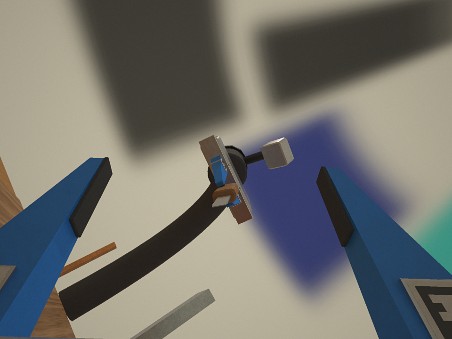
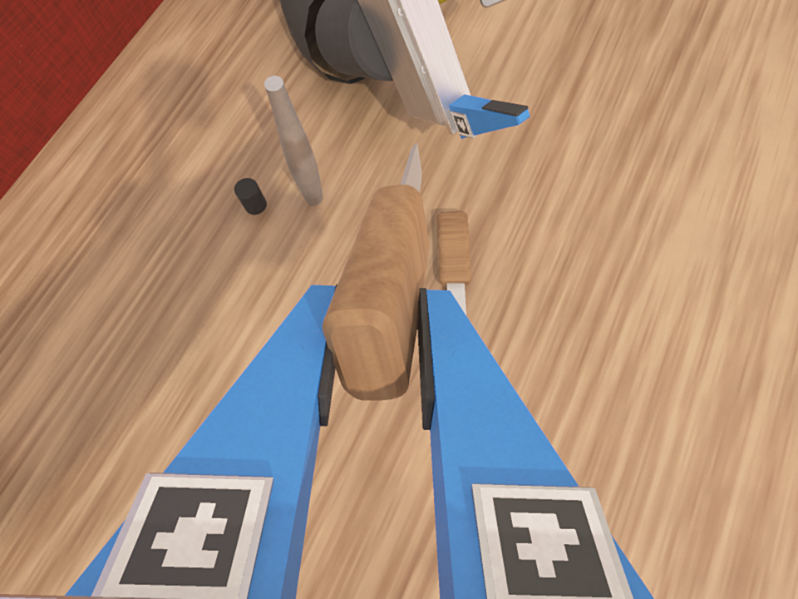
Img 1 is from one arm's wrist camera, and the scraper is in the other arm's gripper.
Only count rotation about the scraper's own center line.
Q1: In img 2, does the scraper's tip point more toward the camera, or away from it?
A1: Away
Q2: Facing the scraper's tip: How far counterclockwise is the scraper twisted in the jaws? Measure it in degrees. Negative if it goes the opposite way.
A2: -13
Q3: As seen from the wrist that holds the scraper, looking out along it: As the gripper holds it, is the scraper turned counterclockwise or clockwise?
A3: Counterclockwise
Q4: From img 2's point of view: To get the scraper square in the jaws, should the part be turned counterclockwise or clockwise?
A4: Clockwise
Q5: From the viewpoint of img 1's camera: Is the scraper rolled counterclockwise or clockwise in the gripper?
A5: Clockwise
